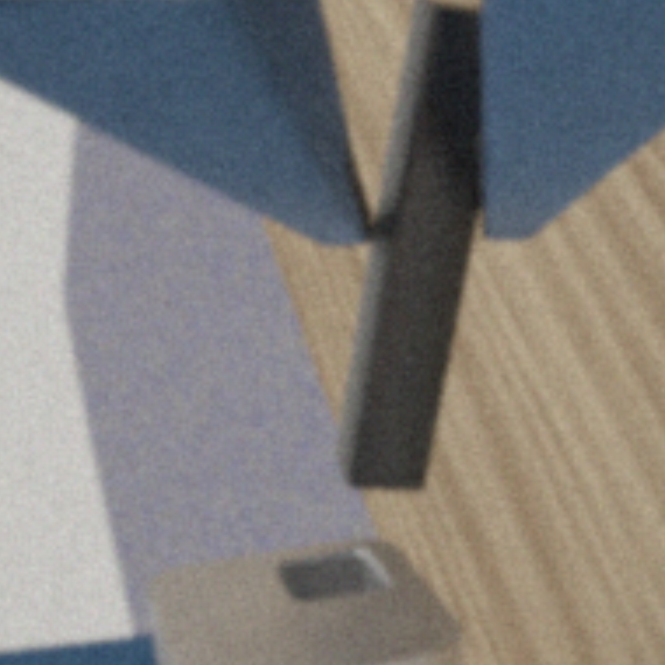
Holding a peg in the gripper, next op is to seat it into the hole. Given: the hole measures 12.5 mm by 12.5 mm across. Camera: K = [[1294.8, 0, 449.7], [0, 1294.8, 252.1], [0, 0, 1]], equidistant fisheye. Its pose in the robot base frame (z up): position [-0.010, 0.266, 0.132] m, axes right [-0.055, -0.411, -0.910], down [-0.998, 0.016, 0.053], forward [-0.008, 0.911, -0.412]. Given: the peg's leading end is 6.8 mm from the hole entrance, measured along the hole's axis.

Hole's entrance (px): (331, 574)
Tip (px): (378, 473)
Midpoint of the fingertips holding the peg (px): (426, 227)
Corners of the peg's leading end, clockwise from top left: (331, 453), (407, 457), (427, 493), (347, 489)
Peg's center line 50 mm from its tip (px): (441, 136)
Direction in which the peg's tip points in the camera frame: [-0.18, 0.95, 0.26]
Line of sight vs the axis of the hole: 64°
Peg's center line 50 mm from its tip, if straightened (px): (361, 127)
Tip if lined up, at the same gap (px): (328, 528)
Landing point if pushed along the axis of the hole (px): (380, 515)

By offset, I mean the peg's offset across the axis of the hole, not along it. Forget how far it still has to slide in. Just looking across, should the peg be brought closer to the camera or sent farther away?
closer

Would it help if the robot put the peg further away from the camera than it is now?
No

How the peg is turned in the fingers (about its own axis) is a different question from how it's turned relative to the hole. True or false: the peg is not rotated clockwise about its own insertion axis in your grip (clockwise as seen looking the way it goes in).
True

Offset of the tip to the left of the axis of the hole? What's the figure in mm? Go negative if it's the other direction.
-7

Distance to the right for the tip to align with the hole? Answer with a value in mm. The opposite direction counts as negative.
-7

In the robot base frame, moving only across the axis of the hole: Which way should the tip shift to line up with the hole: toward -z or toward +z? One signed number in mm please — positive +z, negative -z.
13

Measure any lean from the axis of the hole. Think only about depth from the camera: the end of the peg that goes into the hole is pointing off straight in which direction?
Away from the camera

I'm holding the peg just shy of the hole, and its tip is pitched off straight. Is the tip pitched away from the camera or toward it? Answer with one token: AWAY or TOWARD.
AWAY

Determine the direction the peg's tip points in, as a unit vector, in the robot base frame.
[-0.94, 0.33, 0.11]

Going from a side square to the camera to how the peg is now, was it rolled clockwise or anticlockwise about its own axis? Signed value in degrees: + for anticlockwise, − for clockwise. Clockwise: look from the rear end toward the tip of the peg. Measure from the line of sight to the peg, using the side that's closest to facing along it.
18

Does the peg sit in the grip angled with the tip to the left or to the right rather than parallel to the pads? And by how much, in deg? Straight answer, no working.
Left, 13°

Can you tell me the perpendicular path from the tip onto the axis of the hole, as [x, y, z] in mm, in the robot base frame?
[-3.7, -15.1, 13.2]
